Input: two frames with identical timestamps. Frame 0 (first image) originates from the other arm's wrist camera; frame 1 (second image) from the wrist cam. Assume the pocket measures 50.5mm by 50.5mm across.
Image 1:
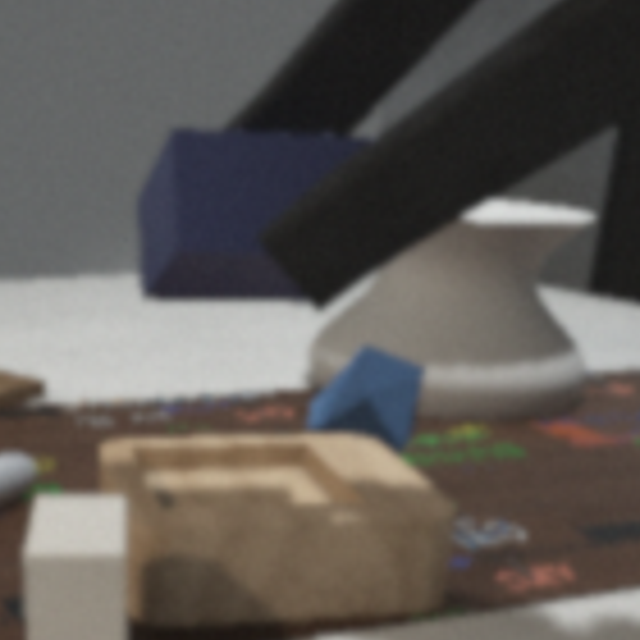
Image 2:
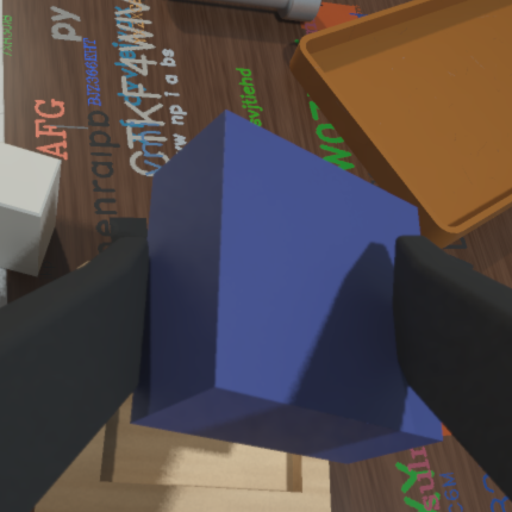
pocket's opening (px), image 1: x=240, y=472
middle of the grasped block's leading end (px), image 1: x=260, y=280
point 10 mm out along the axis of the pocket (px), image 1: x=242, y=434
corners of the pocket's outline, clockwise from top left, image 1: x=129, y=446, x=306, y=442, x=365, y=501, x=161, y=508
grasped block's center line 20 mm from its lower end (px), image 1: x=258, y=192
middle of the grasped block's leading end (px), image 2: x=251, y=322
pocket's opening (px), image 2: x=209, y=387
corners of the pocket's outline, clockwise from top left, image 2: x=120, y=288, x=298, y=311, x=302, y=492, x=99, y=481
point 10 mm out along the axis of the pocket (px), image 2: x=218, y=375
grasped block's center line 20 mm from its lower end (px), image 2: x=319, y=287
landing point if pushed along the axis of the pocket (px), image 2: x=199, y=393
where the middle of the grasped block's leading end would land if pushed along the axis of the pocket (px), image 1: x=249, y=475
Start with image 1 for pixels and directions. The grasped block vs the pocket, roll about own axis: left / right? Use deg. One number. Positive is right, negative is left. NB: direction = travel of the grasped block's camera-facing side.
0
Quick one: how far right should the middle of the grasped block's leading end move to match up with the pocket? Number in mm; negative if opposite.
-2.4
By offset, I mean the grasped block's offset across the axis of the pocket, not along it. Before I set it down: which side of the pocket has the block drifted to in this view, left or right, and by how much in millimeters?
Right, 2.4 millimeters
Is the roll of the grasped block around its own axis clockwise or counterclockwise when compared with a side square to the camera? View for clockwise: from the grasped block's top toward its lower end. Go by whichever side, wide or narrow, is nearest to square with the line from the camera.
counterclockwise
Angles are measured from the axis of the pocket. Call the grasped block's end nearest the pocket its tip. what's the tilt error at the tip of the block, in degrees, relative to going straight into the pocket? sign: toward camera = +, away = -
+20°
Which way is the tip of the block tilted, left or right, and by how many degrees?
Right, 5 degrees
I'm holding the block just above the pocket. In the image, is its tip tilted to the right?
Yes
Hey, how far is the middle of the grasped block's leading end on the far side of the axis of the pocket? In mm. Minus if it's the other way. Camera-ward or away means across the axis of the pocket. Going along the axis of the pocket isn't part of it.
-2.0
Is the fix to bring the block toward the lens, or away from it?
Away from the lens, 2.0 mm.
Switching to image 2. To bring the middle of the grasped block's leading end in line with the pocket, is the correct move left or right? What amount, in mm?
right, 2.5 mm
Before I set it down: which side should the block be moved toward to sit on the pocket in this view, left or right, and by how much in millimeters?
Right, 2.5 millimeters
